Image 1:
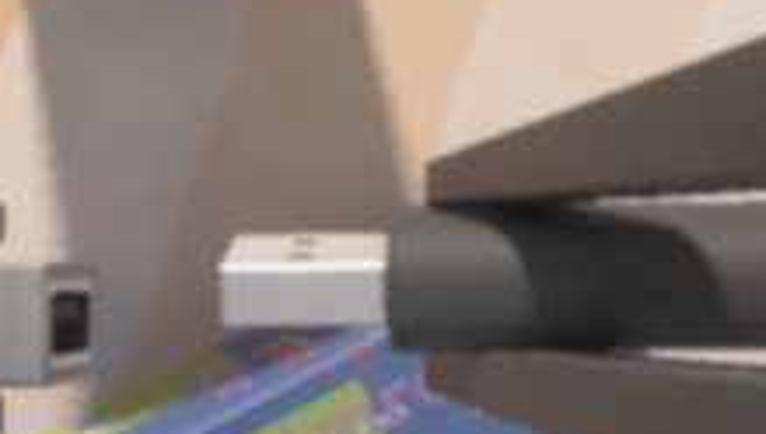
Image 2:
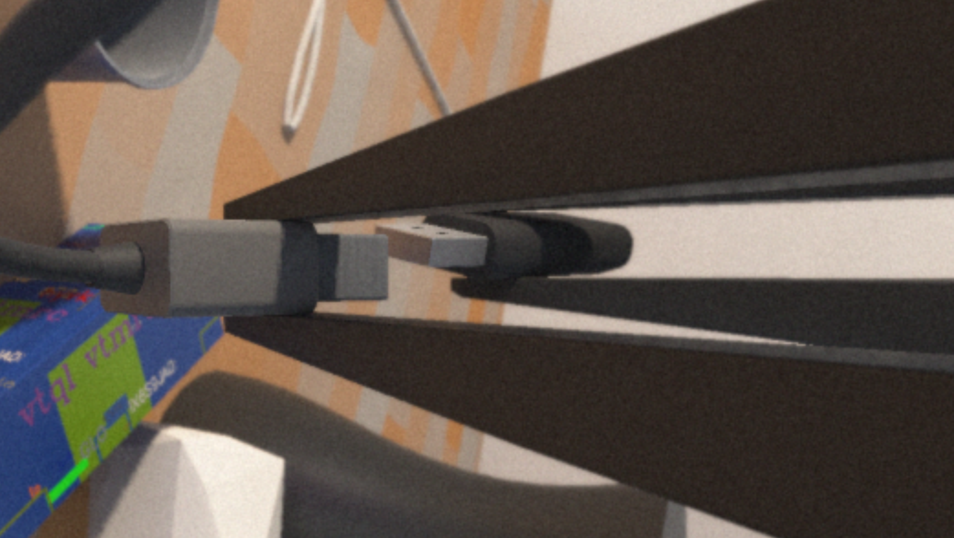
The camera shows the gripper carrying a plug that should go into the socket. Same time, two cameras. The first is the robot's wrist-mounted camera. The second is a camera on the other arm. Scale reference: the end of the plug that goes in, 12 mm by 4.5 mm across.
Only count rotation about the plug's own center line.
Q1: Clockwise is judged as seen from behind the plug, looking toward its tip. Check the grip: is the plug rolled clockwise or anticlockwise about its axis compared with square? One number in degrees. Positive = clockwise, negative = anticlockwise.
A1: -12

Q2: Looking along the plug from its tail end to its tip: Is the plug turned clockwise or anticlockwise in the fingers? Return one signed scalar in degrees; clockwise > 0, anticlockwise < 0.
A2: -12

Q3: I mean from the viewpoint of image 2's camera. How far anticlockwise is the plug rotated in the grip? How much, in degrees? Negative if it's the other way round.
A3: -12
